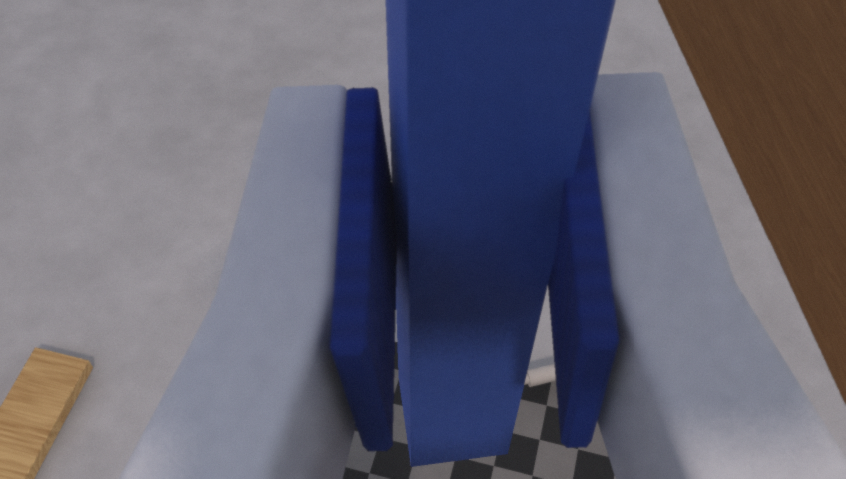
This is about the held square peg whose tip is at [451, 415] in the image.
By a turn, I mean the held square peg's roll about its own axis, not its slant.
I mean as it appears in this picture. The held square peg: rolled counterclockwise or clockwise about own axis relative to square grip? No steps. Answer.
counterclockwise
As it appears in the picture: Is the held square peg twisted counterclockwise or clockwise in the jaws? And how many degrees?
8° counterclockwise
